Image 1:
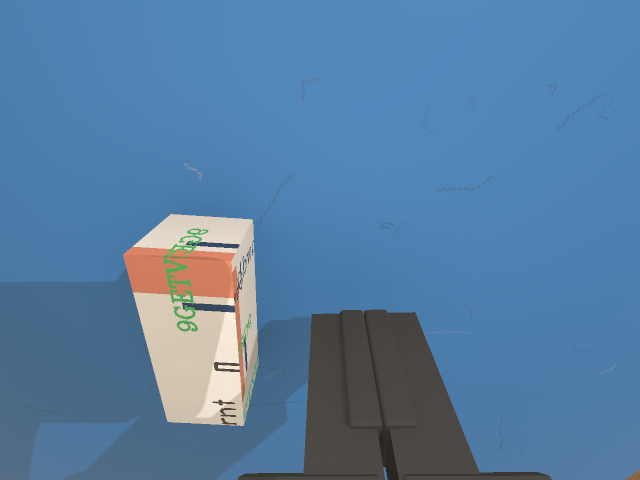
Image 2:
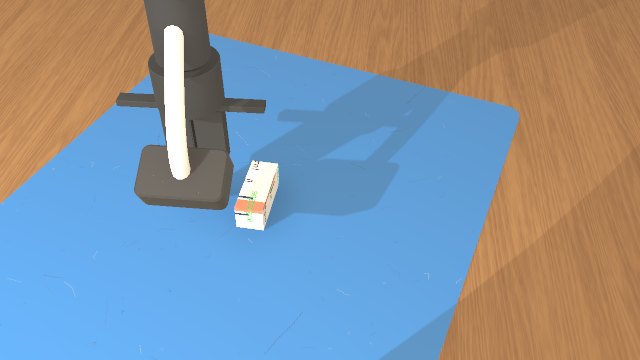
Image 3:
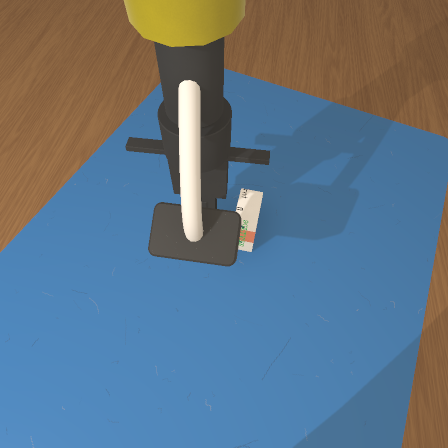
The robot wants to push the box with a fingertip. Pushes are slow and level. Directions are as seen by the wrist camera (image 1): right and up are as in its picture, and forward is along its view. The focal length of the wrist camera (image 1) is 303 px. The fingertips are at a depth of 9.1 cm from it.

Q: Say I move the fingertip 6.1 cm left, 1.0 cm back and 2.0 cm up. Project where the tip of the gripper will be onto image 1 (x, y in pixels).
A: [138, 263]

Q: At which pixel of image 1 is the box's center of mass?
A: [208, 324]

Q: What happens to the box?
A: It slides, and turns counterclockwise by about 50° (seen from above).

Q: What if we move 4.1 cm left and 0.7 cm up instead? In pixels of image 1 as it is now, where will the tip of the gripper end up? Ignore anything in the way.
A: [227, 305]

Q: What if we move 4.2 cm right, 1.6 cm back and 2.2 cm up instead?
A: [542, 258]
